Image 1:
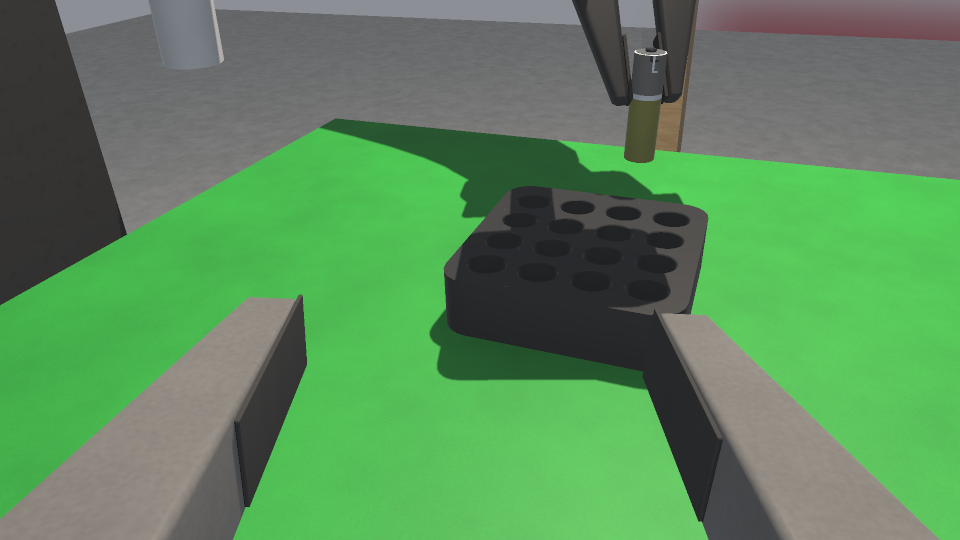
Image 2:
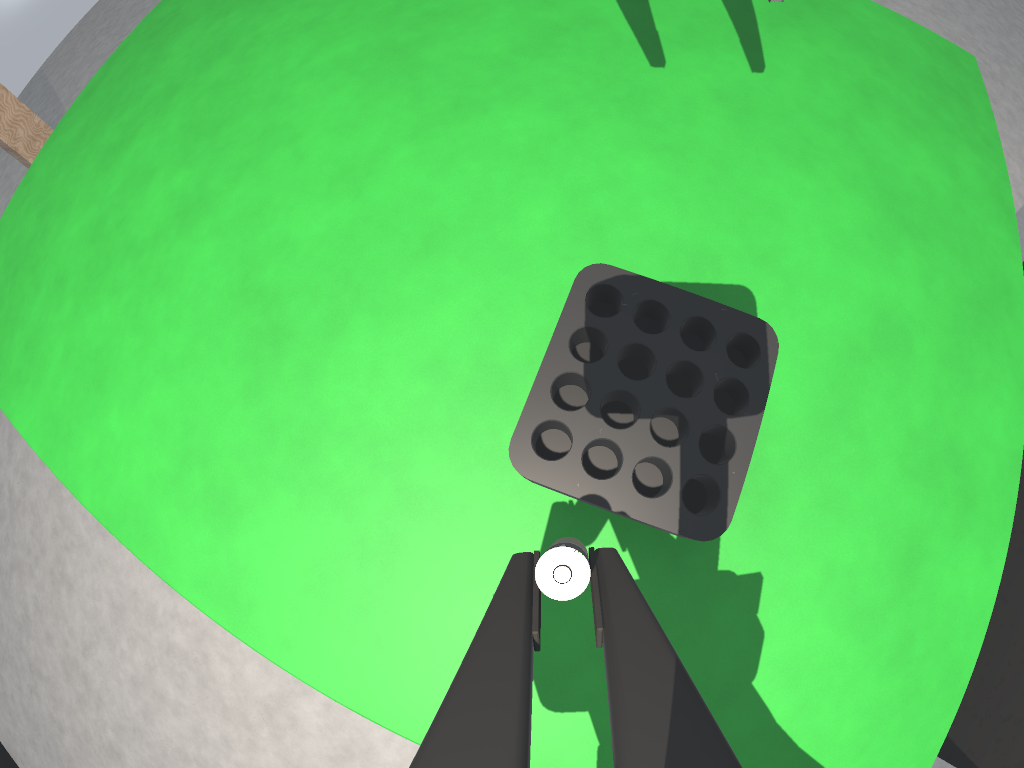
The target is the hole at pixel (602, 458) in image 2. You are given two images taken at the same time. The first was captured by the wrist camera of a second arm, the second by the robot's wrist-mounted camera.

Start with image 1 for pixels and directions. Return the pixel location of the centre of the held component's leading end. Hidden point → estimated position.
[638, 158]
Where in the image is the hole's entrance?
[623, 212]
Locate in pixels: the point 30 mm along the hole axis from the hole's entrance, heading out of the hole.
[628, 147]
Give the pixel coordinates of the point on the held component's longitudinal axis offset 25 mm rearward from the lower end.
[644, 106]
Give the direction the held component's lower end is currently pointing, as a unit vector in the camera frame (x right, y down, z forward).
[0.00, 0.87, 0.49]
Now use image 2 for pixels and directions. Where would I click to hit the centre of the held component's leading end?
[567, 556]
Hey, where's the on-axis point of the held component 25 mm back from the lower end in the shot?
[565, 564]
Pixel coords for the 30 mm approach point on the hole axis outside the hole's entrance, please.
[608, 448]
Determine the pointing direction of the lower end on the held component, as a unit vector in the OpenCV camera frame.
[0.14, 0.25, 0.96]
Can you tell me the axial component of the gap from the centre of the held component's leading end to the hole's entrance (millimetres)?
11.5
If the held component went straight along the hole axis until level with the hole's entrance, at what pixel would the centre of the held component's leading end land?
[567, 554]
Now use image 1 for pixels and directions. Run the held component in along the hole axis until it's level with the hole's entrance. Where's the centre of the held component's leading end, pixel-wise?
[636, 180]
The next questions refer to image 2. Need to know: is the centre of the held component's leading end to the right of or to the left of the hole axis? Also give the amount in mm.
13.5 mm left
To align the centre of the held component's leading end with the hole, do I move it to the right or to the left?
right
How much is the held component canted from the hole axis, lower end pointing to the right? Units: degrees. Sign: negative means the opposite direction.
+1
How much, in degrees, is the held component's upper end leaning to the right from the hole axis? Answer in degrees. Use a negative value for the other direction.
-1
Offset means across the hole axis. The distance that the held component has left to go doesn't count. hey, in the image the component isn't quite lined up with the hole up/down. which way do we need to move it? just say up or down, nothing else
up
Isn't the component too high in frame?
No
